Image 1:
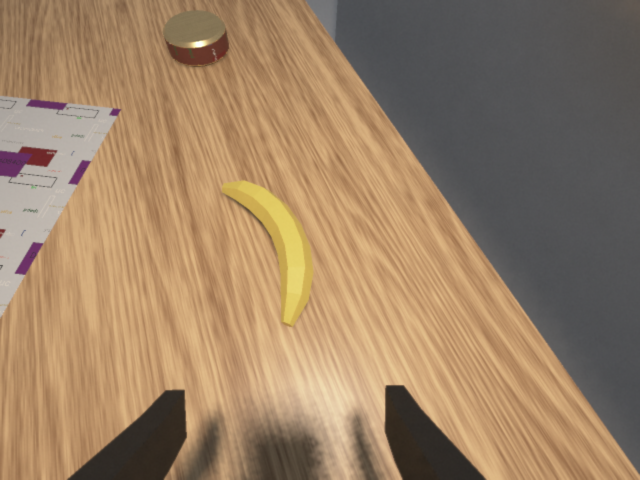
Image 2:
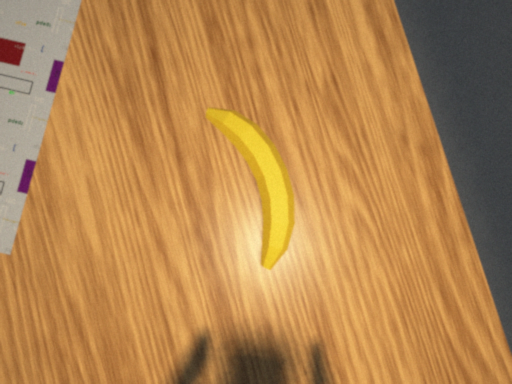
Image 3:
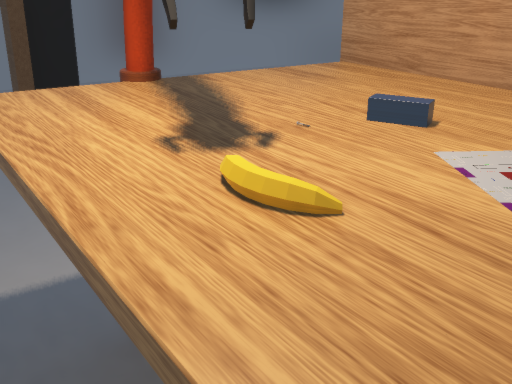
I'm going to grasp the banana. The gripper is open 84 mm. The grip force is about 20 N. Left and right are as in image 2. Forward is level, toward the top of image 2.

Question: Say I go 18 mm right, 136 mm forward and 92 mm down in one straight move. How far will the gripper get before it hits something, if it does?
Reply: All the way
